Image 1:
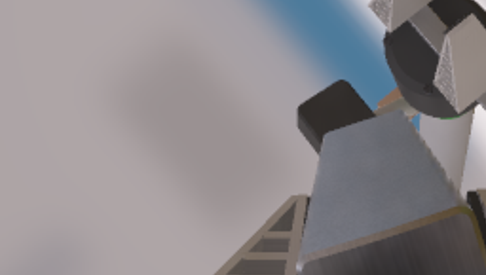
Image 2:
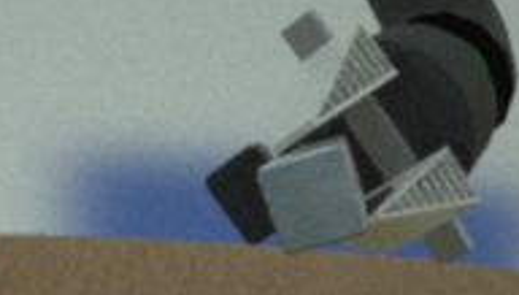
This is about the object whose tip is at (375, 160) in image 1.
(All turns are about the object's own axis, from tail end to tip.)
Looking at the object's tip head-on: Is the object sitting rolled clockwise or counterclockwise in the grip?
clockwise
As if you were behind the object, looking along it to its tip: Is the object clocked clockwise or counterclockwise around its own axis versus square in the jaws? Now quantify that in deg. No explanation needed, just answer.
17° counterclockwise
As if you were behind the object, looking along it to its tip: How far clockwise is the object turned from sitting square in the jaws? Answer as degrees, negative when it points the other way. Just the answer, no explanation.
-17
